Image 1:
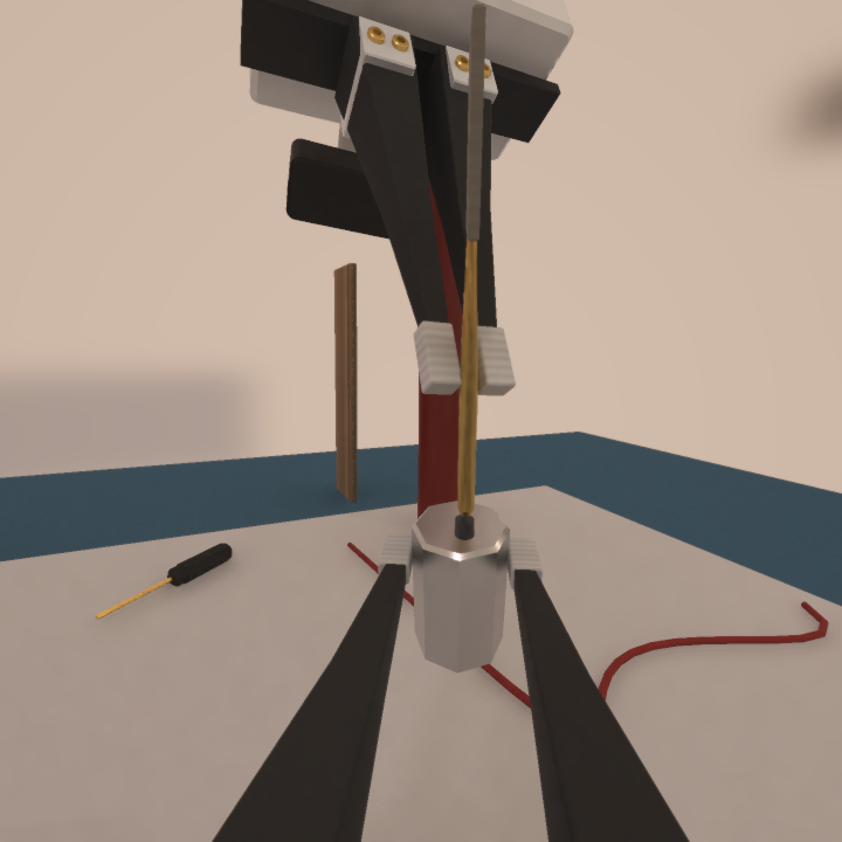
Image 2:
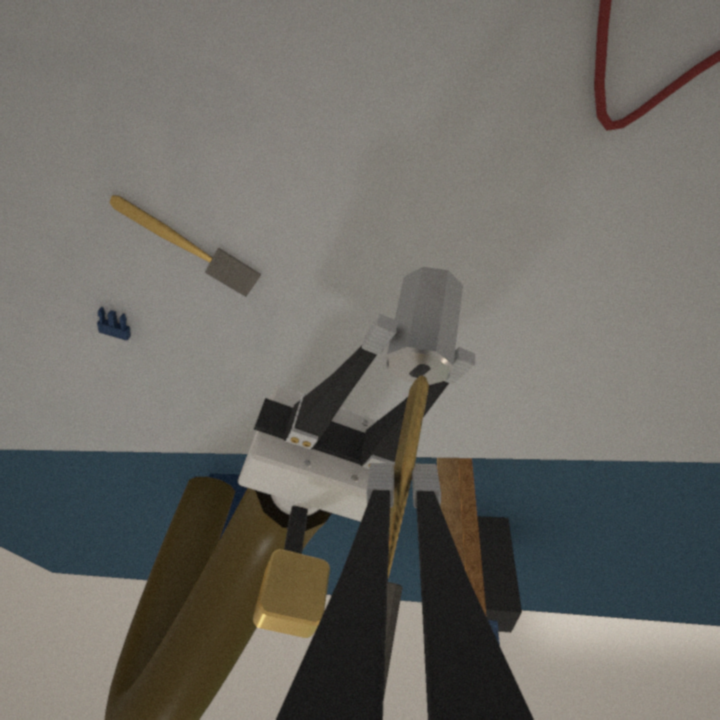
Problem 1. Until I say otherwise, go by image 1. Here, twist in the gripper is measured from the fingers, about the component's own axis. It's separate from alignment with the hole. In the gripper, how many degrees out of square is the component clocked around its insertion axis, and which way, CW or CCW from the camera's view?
25° CW
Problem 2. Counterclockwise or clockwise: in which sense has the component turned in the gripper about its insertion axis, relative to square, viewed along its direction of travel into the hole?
Clockwise
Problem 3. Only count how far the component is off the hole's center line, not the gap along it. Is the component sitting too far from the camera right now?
Yes
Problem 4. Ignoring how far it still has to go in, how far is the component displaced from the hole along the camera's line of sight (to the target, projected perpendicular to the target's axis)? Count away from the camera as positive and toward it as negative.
+1.9 mm
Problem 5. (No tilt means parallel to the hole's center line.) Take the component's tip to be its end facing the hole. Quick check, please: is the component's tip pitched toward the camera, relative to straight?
No
